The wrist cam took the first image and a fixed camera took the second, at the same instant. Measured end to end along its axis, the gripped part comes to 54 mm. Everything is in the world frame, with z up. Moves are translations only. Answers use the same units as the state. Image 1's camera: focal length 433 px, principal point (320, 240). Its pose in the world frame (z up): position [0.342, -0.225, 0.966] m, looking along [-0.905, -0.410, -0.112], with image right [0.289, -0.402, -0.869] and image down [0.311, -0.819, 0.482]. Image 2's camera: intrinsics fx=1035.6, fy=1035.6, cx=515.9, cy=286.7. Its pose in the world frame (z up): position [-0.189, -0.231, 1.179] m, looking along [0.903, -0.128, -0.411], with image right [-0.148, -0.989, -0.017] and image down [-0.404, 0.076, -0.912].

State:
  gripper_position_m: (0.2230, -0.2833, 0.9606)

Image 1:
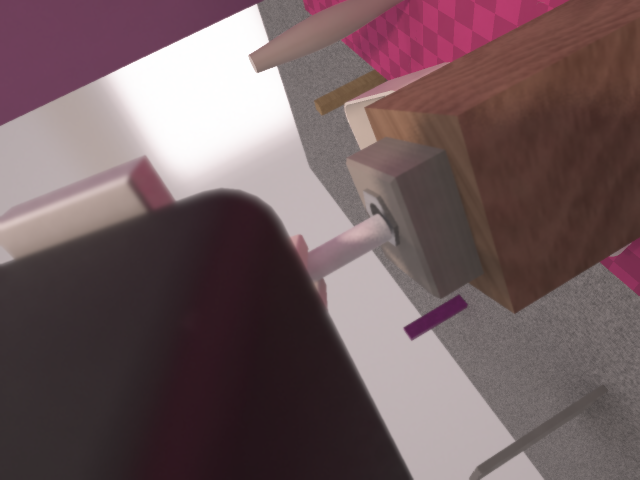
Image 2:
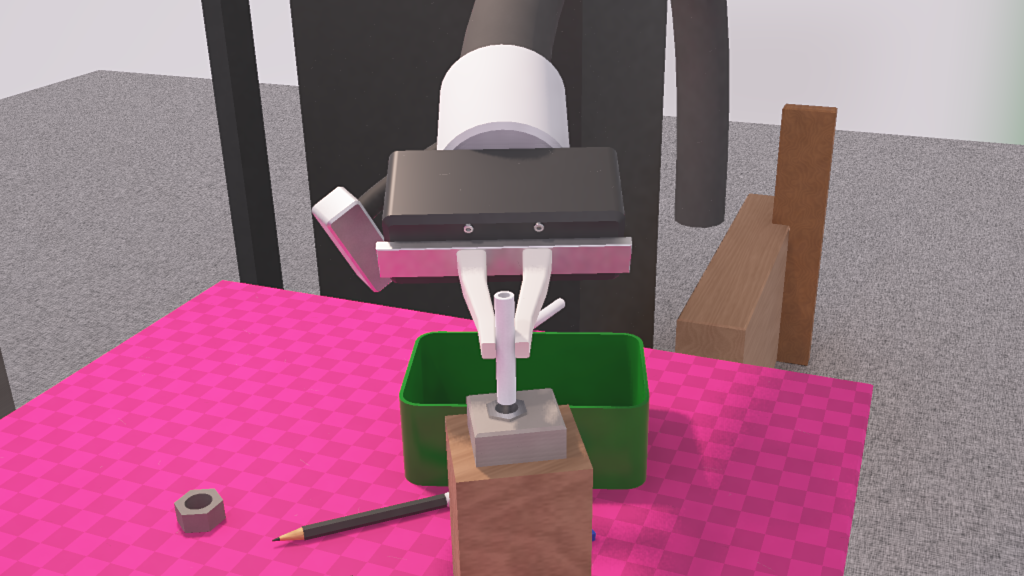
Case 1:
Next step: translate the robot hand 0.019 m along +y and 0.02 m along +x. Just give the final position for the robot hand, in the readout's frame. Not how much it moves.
(0.2430, -0.2643, 0.9606)
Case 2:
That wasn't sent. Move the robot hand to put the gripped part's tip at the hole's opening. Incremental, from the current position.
(-0.0049, 0.0008, -0.0011)
